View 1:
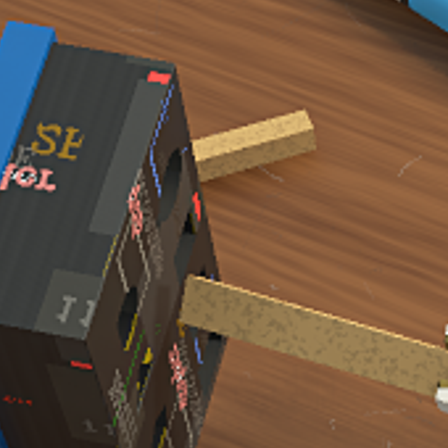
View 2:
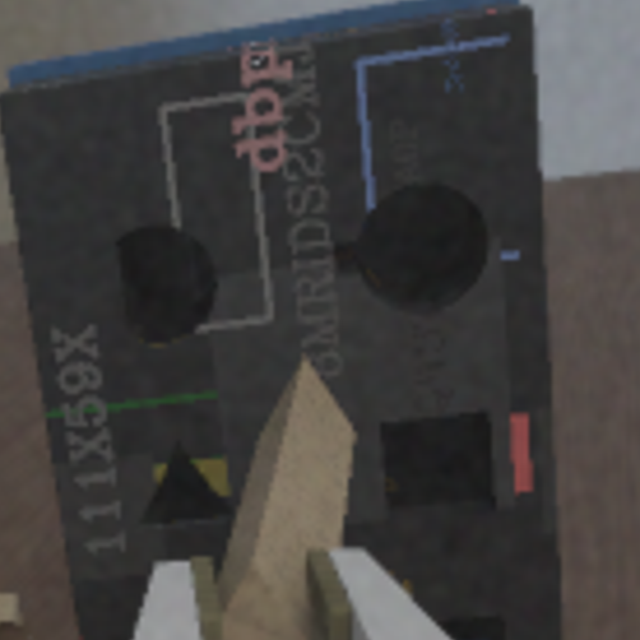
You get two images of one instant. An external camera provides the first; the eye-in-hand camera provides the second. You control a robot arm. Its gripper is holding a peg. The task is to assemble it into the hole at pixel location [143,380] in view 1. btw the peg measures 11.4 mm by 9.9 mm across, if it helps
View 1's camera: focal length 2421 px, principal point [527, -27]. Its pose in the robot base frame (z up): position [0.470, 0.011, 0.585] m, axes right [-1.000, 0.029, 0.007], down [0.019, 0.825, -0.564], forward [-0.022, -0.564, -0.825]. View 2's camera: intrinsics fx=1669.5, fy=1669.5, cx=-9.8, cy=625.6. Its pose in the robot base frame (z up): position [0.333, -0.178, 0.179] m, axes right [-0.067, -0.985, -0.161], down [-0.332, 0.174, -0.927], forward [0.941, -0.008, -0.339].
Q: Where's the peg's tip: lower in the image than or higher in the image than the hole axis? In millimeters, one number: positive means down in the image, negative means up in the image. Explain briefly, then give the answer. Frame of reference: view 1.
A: Tip at [188, 291], hole at [143, 380]
Gap along the axis ≈ 6.3 mm
Pushed straight in, it lands at [159, 285]
Its miss has a component of 95.8 px up in the image
Scale that way ≈ 4.84 px/mm
Offset = 95.8 / 4.84 = 19.8 mm
Answer: -19.8

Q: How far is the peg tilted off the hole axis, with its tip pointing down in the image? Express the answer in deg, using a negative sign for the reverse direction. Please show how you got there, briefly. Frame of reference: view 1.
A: Tip at [188, 291]
50 mm back along its center line: [416, 358]
If it were straight, that would be at [421, 333]
The difference has a component of 25.0 px down in the image
At about 4.89 px/mm, that's 25.0 / 4.89 = 5.1 mm
Its back end leans asin(5.1 / 50) = 6° that way, so its tip points up in the image
Answer: -6
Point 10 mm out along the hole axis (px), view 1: [189, 389]
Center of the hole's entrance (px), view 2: [183, 496]
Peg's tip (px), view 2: [306, 408]
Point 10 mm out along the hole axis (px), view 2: [180, 520]
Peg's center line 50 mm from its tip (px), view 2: [271, 563]
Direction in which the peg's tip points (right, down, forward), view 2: [0.23, -0.41, 0.88]
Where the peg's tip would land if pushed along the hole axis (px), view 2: [305, 395]

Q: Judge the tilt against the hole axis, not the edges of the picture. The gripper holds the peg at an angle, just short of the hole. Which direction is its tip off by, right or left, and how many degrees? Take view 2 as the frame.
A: Right, 5 degrees

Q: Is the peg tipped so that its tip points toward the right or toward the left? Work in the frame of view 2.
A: Its tip points toward the right.
